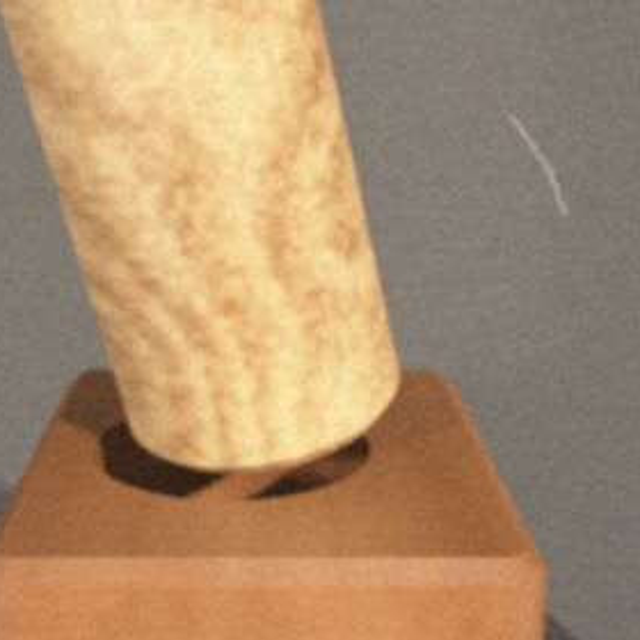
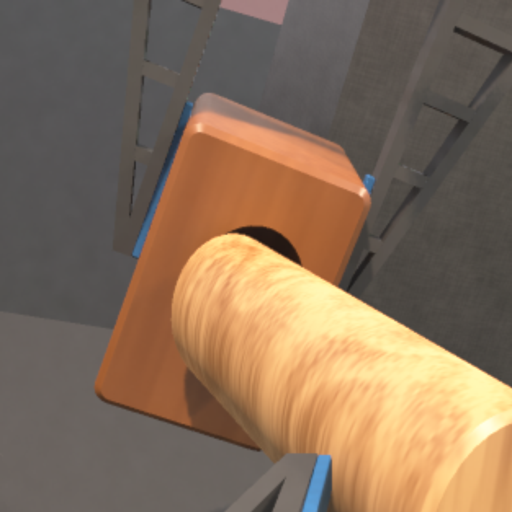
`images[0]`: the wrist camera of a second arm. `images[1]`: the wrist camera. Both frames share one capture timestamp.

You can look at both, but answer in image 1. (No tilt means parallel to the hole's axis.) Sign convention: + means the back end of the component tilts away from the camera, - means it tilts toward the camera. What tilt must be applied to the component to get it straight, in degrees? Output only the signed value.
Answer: +8

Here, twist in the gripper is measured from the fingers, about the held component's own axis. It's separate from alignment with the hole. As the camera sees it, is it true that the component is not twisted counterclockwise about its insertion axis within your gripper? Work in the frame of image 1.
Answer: Yes

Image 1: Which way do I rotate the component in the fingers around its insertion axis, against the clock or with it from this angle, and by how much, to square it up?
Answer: Against the clock, 9°

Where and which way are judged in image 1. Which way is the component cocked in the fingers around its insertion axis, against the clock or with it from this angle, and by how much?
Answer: With the clock, 9°

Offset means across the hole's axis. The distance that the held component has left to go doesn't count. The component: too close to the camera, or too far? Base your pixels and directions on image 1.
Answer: Too far

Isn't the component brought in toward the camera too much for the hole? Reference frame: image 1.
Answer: No

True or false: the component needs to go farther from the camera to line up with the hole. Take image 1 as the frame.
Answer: False

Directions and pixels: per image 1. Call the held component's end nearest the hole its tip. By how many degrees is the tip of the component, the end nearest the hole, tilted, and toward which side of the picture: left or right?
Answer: 14° to the right

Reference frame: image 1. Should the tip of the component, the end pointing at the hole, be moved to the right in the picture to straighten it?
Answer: No

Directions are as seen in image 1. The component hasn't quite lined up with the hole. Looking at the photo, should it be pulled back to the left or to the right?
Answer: It should be pulled back to the left.

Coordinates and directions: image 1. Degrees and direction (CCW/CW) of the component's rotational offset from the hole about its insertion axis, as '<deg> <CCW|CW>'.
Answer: 14 CCW

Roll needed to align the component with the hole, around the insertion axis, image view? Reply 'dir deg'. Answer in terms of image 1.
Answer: cw 14

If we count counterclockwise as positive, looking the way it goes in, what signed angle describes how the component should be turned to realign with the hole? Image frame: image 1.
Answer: -14°
